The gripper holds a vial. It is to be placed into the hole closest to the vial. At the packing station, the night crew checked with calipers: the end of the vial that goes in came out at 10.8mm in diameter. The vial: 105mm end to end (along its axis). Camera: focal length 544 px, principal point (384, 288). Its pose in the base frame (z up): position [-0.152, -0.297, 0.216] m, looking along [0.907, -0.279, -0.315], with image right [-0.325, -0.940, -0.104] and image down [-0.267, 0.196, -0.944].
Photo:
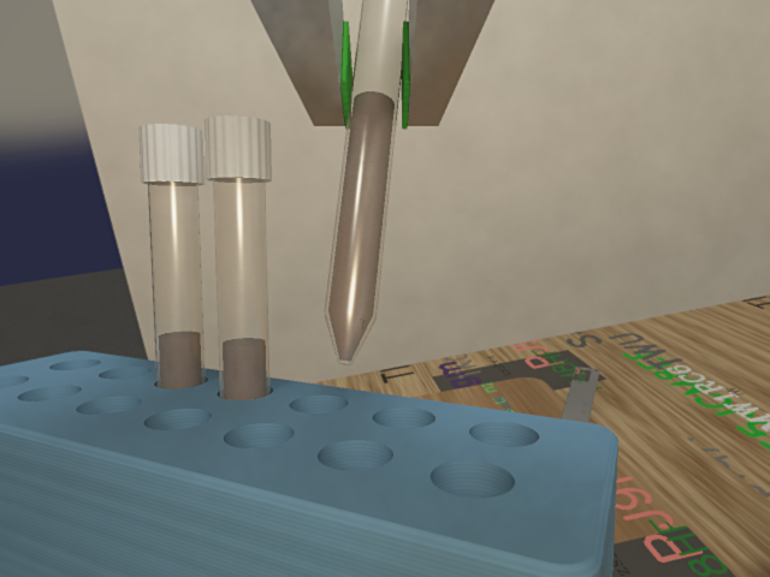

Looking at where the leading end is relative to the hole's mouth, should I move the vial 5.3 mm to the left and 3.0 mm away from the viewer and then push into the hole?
No. Tilt the vial's back end 7° to the left and 17° toward the viewer, pivoting on its leading end. Then make that move, and push it straight in.

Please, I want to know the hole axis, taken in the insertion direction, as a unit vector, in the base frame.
[-0.17, 0.17, -0.97]

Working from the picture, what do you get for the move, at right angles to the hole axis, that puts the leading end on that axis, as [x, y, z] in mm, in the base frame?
[4.1, 4.5, 0.1]

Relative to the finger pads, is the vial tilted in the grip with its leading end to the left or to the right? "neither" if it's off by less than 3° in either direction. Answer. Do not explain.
left

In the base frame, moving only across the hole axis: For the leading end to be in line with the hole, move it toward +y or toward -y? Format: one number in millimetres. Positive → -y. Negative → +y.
-4.5

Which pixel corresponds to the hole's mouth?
(318, 403)

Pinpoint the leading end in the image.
(344, 364)

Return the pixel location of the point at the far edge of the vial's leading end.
(344, 364)

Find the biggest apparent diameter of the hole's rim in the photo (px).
59 px

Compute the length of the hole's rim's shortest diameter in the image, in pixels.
18 px

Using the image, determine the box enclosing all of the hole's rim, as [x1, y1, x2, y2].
[289, 395, 347, 413]

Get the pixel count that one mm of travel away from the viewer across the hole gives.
1.5

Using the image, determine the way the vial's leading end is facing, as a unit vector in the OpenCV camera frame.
[-0.10, 0.97, -0.21]

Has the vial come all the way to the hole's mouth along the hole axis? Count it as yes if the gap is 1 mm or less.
no

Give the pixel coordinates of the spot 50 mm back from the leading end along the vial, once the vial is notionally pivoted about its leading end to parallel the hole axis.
(342, 106)

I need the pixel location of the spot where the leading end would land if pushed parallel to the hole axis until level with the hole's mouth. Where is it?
(345, 407)
